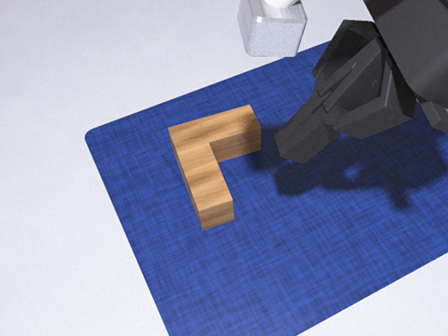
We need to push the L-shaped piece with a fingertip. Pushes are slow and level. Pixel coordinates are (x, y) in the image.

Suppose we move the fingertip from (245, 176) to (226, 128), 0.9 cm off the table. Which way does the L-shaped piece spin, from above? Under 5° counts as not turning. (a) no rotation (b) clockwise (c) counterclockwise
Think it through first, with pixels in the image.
In the image, it goes mostly up.
The center of mass is at (211, 159). Projected to the push's height, it's at (212, 164).
The push's line passes right of the center of mass.
Pushing up, right of the center of mass, turns it counterclockwise.
Answer: c
